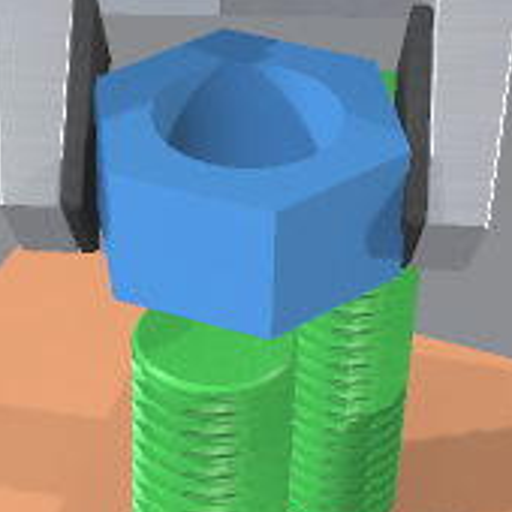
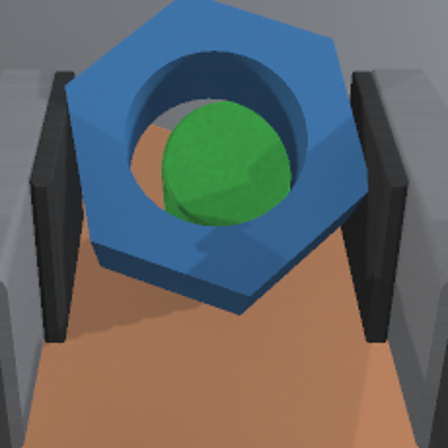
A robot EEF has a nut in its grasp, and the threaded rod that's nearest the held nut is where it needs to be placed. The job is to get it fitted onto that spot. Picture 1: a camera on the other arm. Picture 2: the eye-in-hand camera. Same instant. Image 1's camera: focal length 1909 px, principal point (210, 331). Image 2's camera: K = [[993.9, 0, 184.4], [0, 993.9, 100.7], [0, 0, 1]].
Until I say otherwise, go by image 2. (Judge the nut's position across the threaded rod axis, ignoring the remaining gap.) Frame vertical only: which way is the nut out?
Toward the bottom
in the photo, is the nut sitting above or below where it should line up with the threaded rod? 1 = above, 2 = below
2
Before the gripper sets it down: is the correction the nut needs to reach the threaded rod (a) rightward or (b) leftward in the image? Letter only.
a
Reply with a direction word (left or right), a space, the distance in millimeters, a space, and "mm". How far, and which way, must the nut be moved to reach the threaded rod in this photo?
right 2.4 mm
